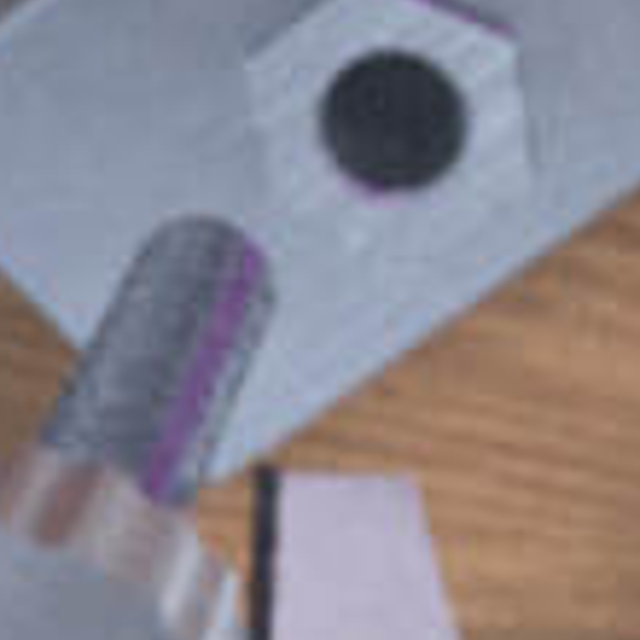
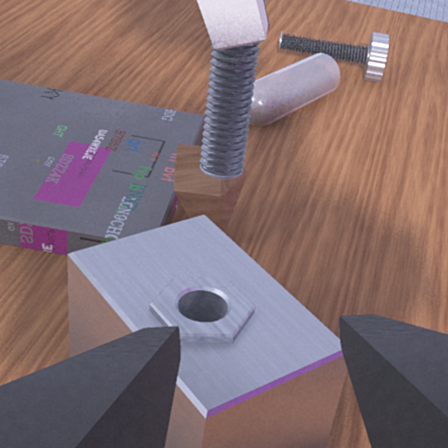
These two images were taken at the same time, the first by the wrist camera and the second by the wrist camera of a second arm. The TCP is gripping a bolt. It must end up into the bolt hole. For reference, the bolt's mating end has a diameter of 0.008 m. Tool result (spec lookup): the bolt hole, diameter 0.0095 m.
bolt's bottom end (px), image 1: [206, 278]
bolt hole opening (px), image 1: [392, 127]
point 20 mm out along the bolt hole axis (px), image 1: [380, 259]
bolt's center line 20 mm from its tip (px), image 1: [125, 451]
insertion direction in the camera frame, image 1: [-0.09, -0.59, 0.80]
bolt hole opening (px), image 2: [203, 303]
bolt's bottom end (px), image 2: [221, 170]
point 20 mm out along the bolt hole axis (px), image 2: [213, 215]
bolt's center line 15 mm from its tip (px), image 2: [230, 90]
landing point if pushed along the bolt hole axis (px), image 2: [208, 273]
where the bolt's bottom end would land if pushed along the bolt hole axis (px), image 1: [243, 119]
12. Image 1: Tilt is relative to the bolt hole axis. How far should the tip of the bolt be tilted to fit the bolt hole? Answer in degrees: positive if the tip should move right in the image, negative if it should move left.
-6°
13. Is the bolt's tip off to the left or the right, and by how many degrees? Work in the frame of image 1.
The right, 6°
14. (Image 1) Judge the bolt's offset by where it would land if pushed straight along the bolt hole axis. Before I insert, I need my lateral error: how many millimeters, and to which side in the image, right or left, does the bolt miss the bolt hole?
9.3 mm, left
